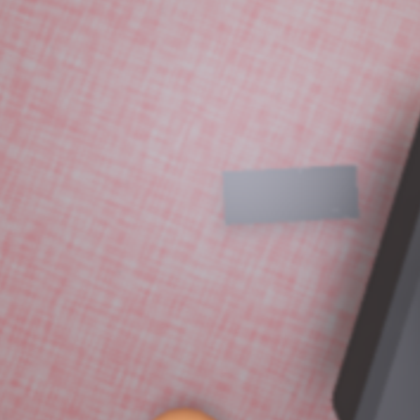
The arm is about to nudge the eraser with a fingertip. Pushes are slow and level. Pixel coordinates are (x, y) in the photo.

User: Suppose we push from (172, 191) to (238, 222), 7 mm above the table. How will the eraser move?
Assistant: It slides, and turns counterclockwise by about 10° (seen from above).
